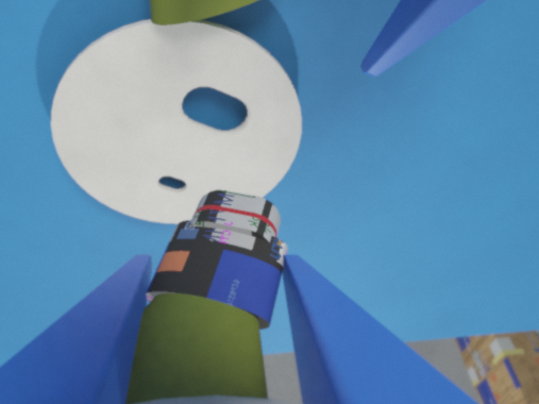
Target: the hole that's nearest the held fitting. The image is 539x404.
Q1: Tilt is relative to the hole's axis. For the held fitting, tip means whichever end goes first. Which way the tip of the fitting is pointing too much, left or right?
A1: It points too much to the right.
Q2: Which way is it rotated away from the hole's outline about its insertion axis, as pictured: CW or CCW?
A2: CCW
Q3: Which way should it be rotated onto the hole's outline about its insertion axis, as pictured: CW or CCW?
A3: CW
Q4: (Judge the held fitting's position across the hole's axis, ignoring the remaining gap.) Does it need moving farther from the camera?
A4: Yes.
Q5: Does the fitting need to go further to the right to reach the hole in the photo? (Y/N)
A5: N
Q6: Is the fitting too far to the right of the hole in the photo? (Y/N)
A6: Y
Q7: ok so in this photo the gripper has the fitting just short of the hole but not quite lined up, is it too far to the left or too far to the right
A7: too far to the right
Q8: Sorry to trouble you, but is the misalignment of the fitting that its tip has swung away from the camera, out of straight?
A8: Yes
